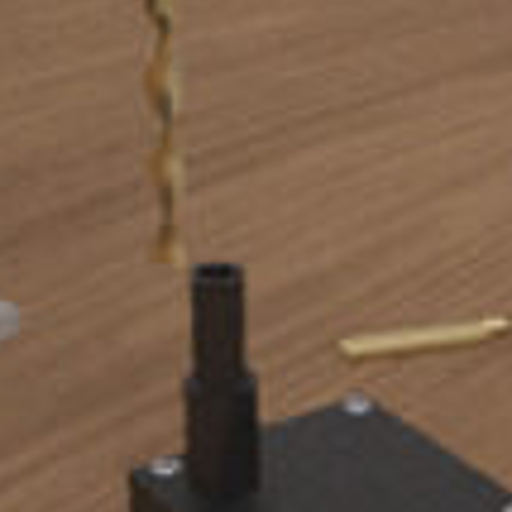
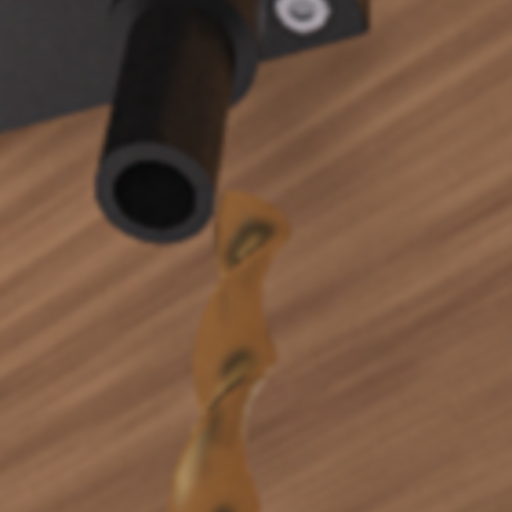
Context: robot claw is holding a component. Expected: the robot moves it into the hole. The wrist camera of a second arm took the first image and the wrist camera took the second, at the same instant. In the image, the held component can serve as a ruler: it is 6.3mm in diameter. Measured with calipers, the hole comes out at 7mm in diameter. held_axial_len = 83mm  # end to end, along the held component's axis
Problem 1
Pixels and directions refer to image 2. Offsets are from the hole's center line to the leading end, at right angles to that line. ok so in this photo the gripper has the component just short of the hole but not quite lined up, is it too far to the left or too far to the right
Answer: too far to the right
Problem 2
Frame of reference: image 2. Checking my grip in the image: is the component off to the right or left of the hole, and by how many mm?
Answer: Right, 8.4 mm
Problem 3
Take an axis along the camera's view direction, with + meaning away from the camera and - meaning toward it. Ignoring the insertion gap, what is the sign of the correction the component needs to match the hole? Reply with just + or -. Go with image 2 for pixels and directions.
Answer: +
